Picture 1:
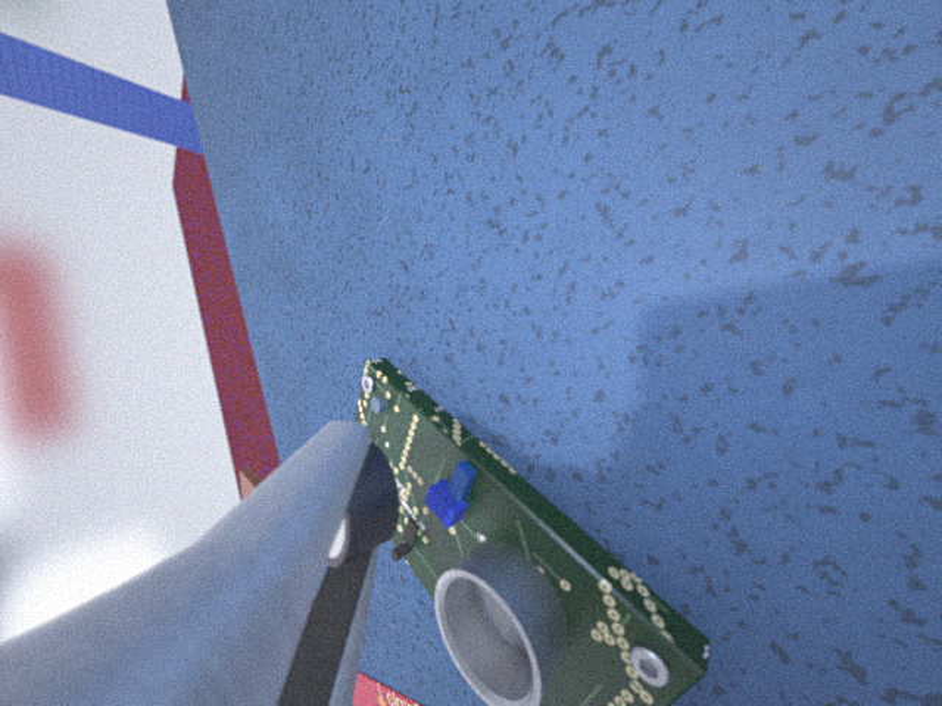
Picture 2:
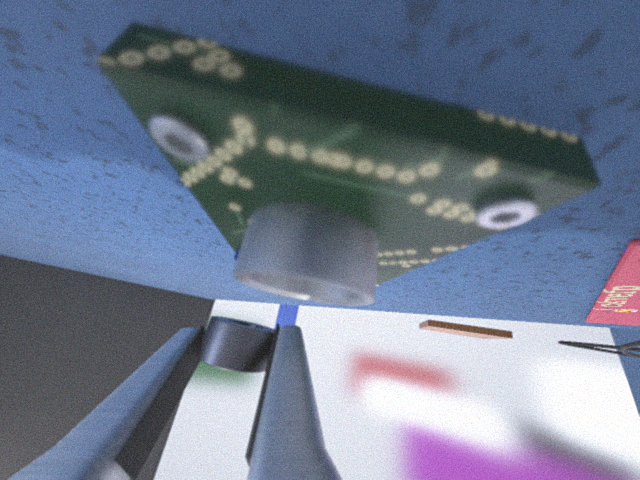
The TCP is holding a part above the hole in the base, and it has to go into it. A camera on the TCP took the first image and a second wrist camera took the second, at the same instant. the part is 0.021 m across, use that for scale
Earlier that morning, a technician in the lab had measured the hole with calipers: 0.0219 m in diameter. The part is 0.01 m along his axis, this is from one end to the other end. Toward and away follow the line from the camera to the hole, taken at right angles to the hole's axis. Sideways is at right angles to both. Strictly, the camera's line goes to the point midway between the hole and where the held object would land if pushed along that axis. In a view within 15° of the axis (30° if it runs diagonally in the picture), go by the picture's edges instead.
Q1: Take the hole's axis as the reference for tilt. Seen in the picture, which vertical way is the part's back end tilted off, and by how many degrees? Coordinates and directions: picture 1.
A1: Up, 4°

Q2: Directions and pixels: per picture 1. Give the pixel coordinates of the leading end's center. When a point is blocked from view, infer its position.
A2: (371, 490)

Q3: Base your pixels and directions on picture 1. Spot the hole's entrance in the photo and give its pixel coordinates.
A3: (480, 639)

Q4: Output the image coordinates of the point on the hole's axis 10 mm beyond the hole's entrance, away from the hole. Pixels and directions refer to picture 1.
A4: (443, 685)

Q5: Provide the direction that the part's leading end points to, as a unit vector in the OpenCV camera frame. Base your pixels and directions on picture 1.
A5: [0.67, -0.02, 0.74]

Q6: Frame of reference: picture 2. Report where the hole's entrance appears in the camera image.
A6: (303, 291)

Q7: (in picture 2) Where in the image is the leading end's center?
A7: (246, 324)

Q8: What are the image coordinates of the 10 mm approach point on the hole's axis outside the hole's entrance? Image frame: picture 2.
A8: (292, 350)

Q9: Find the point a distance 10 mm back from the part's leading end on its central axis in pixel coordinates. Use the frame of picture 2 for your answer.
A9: (235, 359)

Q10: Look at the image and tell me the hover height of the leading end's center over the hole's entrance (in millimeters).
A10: 8

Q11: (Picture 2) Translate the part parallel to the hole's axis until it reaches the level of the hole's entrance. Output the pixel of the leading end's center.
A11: (254, 297)

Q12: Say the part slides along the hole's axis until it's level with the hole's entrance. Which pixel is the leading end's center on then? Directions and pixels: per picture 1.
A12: (401, 475)

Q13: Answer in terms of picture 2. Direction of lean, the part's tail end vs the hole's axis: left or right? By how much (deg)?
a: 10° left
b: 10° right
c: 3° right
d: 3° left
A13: d

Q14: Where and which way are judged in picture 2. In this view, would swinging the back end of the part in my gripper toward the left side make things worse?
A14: Yes
